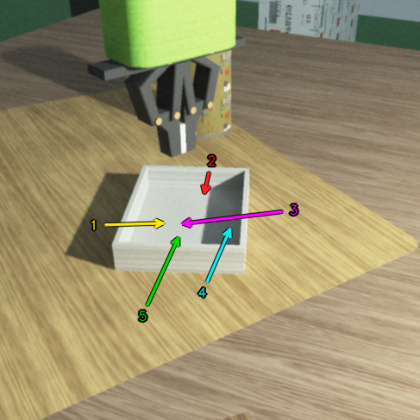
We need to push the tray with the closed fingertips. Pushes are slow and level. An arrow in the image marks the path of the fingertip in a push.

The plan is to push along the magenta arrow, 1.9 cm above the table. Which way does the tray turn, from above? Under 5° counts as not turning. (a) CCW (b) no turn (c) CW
c
